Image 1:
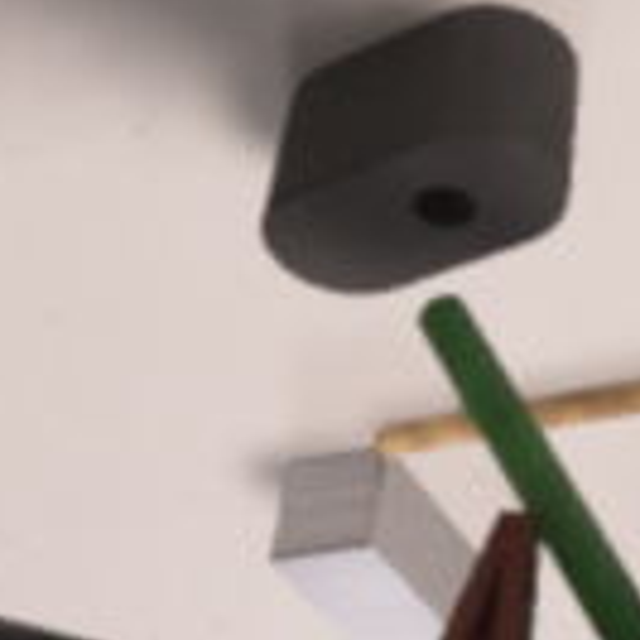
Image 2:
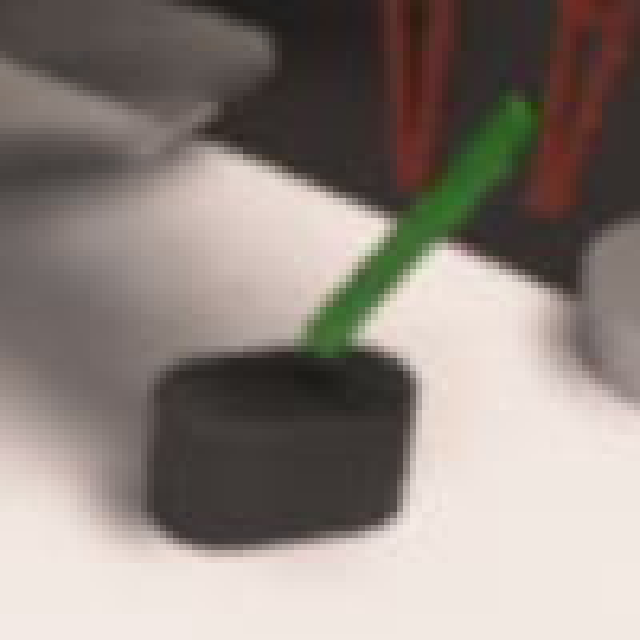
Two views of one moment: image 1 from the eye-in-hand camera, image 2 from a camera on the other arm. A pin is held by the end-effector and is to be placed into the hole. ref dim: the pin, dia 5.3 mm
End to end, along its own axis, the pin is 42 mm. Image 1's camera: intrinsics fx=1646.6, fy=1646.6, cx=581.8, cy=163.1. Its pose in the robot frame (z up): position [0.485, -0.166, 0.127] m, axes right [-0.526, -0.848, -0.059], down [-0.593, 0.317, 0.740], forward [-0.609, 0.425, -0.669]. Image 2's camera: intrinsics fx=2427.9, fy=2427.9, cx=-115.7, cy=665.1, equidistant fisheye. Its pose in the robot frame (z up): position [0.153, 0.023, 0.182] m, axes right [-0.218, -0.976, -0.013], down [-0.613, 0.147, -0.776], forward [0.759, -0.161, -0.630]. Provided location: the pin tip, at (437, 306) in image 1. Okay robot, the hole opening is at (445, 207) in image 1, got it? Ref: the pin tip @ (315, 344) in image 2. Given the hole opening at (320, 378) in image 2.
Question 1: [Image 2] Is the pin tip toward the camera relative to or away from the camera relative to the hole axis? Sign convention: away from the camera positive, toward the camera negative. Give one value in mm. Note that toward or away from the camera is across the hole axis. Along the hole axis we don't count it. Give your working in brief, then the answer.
Image 2: leading end at (315, 344), hole at (320, 378)
Image 1: leading end at (437, 306), hole at (445, 207)
Let g be the gap along the axis, d the offset away from image 2's camera, and s the offset to the right in image 2
s ≈ -1.0 mm
In image 2 it looks 4.0 mm out along the axis: 0.85 g + 0.53 d = 4.0
In image 1 it looks 9.8 mm out along the axis: 0.77 g - 0.61 d - 0.19 s = 9.8
Solving: g = 8.1 mm, d = -5.5 mm
Answer: -5.5
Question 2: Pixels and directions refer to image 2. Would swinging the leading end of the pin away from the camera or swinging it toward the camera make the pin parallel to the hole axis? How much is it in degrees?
toward, 4°
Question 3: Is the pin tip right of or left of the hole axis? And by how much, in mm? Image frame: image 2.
left, 1.0 mm
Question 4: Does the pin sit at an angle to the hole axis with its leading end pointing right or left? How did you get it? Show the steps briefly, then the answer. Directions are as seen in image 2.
Leading end at (315, 344)
30 mm back along its center line: (466, 178)
If it were straight, that would be at (337, 122)
The difference has a component of 134.3 px right
At about 8.69 px/mm, that's 134.3 / 8.69 = 15.5 mm
Its rear end leans asin(15.5 / 30) = 31° that way, so its leading end points left
Answer: left
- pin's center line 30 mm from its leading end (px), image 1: (578, 546)
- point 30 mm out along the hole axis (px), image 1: (405, 467)
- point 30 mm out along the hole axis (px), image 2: (341, 165)
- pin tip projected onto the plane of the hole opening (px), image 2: (310, 401)
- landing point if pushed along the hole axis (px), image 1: (446, 243)
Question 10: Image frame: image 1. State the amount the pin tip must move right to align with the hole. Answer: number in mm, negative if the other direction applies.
-0.7
